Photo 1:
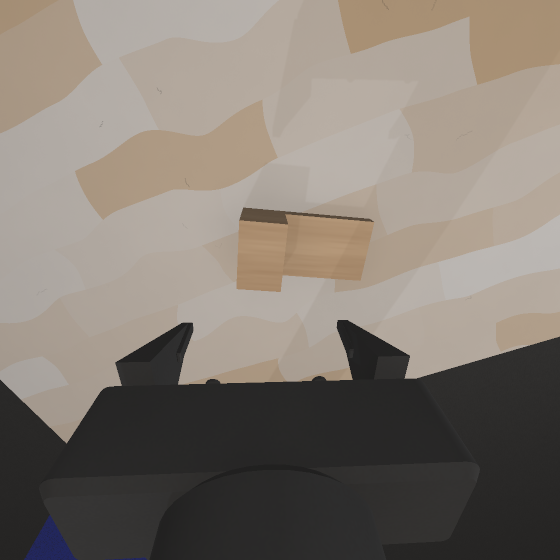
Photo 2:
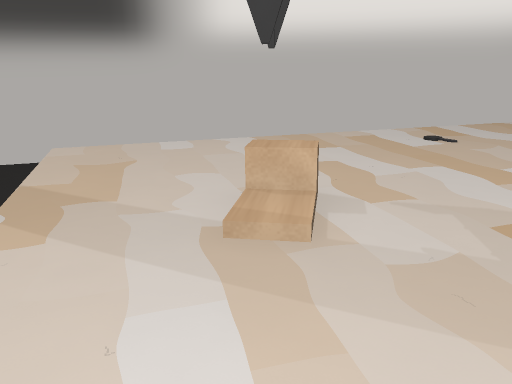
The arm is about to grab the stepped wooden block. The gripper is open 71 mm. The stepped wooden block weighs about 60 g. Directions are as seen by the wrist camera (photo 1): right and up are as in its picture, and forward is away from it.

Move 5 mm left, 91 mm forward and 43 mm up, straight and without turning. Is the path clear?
No
